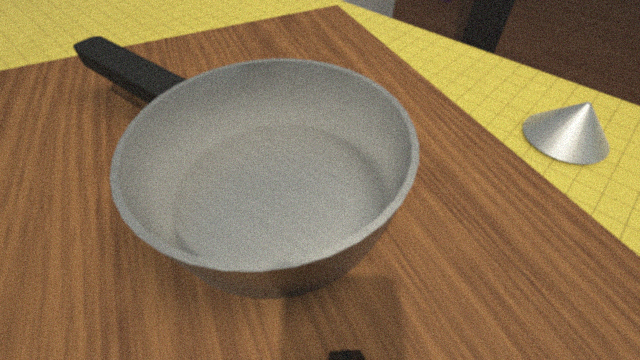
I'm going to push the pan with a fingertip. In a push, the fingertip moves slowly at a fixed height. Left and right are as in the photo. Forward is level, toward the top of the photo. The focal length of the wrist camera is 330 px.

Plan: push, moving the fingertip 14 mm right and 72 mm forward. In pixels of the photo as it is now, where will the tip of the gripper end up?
[362, 209]

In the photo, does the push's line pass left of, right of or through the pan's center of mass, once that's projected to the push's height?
Right of it

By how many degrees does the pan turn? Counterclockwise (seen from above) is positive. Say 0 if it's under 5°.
18
